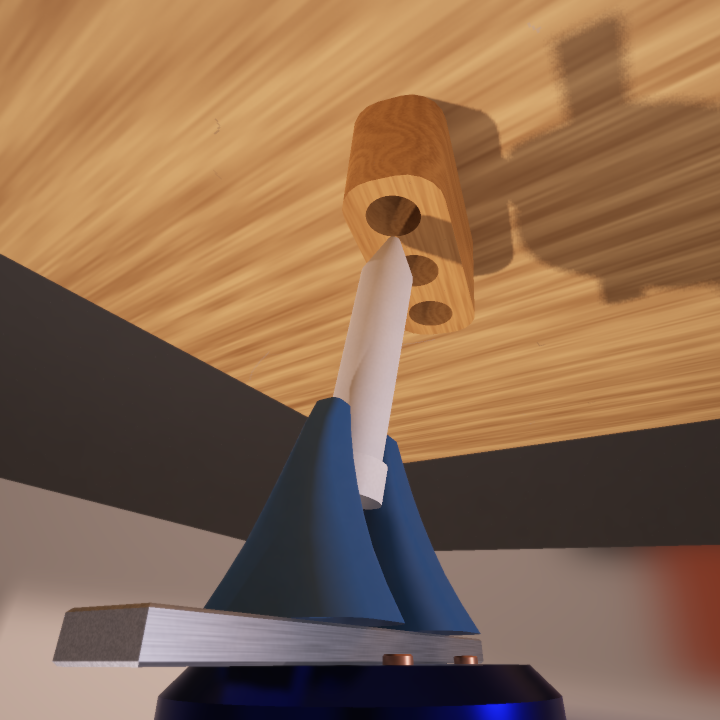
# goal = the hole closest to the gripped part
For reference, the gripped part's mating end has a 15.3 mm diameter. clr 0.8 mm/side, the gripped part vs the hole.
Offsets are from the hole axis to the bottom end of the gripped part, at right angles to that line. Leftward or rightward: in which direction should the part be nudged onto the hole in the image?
Leftward
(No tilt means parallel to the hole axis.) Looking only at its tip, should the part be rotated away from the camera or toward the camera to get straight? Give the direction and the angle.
Away from the camera, 2°
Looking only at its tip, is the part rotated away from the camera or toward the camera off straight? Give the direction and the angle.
Toward the camera, 2°
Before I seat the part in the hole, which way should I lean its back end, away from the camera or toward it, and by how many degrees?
Toward the camera, by 2 degrees.
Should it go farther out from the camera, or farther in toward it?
Farther in toward the camera, 3.3 mm.
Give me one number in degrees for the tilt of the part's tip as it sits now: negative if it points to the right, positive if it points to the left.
-5°
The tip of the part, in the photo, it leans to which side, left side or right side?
right
